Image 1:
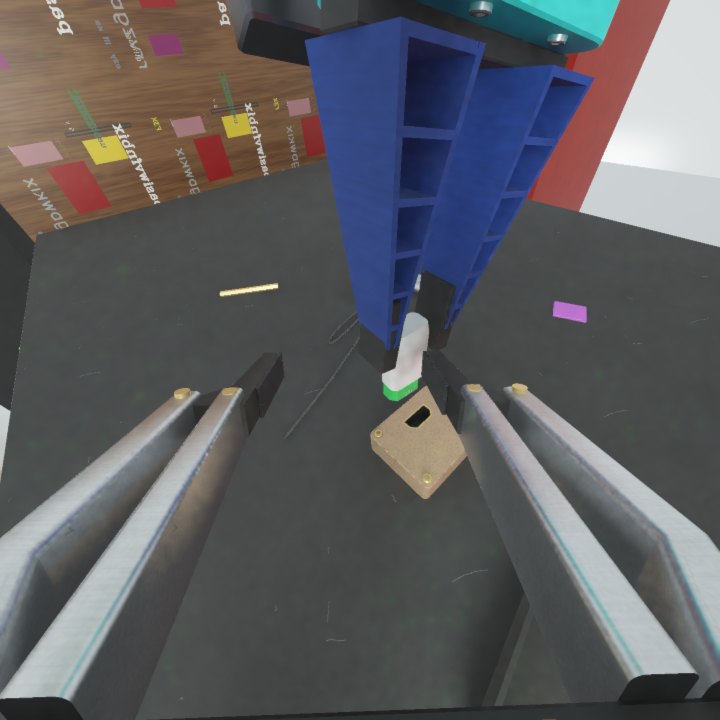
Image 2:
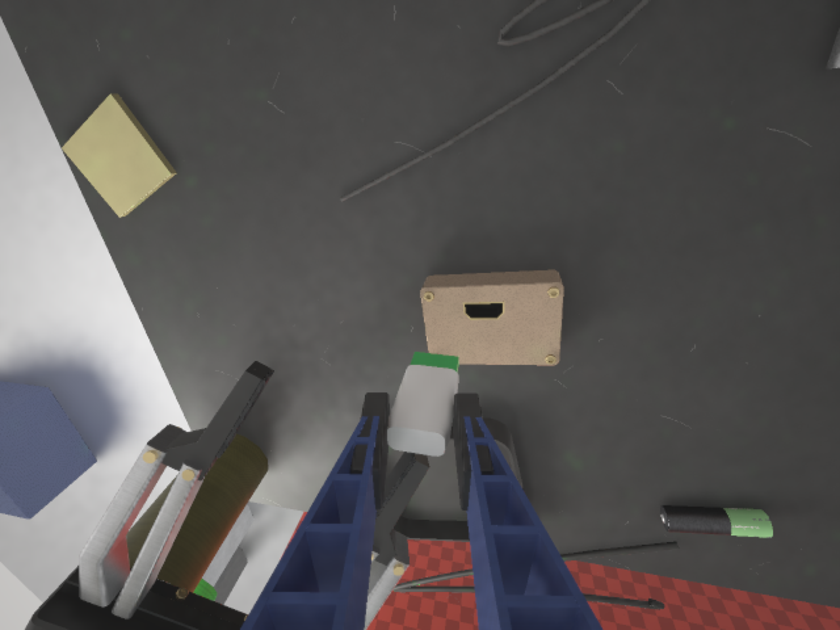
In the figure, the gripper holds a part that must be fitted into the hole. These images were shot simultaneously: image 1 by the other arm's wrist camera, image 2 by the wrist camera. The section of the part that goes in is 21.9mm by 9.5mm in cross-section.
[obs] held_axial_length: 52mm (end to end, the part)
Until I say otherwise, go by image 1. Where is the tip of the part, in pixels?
(402, 390)
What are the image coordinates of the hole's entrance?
(419, 417)
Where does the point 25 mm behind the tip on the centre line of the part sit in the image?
(403, 362)
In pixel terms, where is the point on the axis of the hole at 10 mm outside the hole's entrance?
(419, 409)
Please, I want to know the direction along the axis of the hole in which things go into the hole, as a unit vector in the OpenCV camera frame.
[0.07, 0.69, 0.72]
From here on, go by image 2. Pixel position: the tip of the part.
(436, 361)
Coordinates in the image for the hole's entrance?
(483, 311)
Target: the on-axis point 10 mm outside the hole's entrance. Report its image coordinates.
(483, 319)
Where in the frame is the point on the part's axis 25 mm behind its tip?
(427, 394)
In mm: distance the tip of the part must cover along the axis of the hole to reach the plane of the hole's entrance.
52.8 mm
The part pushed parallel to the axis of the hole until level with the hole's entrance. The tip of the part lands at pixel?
(449, 311)
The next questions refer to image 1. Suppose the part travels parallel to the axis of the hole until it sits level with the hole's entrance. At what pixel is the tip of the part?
(400, 434)
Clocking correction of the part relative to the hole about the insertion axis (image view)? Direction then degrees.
CCW 7.2 deg
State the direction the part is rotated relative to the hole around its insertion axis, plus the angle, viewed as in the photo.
clockwise, 7.2°
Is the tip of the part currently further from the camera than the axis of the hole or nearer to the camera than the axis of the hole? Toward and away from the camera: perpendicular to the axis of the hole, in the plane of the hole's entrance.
Nearer
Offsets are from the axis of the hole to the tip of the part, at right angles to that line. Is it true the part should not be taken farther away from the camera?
No
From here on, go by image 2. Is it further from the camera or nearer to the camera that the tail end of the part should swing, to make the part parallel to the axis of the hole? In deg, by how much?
0.0°
